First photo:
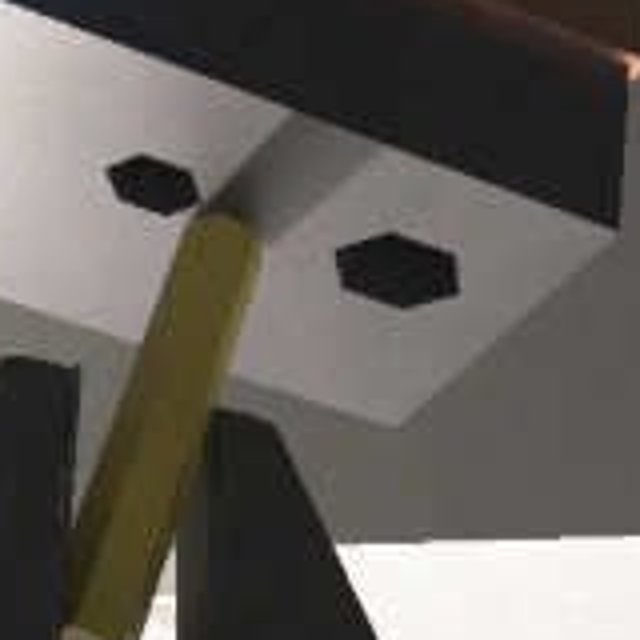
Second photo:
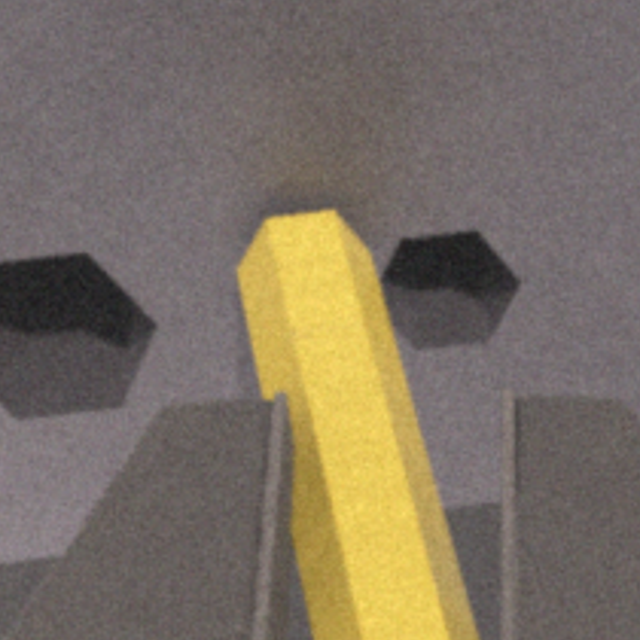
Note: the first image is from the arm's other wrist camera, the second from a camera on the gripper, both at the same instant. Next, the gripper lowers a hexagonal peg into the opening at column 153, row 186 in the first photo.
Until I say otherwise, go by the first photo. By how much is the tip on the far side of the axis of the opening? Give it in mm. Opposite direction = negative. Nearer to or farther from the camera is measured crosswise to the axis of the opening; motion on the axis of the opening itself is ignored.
5
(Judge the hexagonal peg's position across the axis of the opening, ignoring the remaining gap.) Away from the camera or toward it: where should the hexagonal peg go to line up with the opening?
Toward it
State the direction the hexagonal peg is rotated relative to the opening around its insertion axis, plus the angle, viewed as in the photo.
clockwise, 4°
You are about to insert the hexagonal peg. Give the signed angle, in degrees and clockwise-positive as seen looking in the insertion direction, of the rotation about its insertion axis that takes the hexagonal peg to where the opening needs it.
-4°
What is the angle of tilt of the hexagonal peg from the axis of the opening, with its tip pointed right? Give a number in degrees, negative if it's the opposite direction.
5
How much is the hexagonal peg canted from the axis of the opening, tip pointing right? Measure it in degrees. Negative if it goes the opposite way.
5
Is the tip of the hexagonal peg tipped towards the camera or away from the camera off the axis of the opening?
away
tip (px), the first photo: [224, 244]
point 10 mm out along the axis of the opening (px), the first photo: [128, 285]
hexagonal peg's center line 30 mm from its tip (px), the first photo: [125, 527]
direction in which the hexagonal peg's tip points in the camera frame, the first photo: [0.24, -0.77, 0.60]
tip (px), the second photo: [303, 261]
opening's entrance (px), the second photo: [445, 291]
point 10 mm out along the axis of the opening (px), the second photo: [457, 387]
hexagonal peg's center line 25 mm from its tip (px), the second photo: [380, 575]
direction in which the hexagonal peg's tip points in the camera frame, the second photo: [-0.23, -0.66, 0.72]
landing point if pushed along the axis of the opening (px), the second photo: [303, 254]
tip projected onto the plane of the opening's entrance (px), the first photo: [225, 236]
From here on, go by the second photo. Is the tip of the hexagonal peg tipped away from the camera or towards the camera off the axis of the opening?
towards
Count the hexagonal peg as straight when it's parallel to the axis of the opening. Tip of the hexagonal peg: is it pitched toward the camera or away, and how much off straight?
Toward, 8°
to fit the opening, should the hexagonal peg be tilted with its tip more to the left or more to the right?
right
